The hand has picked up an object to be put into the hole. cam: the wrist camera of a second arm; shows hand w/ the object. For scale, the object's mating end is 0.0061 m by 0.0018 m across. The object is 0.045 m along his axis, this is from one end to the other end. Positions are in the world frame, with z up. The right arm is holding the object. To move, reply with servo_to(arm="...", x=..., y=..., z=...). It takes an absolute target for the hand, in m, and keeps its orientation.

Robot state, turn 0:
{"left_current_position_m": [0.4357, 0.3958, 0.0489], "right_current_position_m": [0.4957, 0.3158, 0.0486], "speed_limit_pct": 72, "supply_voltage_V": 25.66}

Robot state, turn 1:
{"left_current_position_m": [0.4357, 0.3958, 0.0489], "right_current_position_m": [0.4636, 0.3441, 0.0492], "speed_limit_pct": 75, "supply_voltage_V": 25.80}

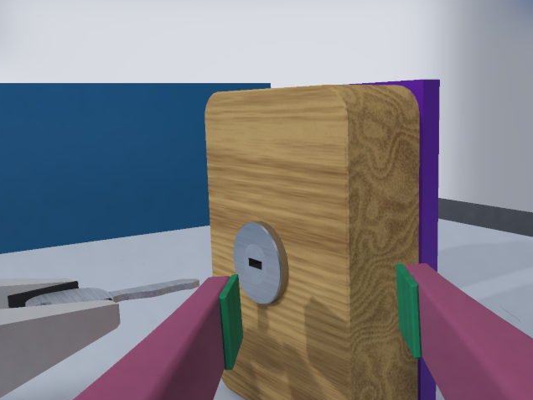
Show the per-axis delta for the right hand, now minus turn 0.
[-0.0321, 0.0283, 0.0006]
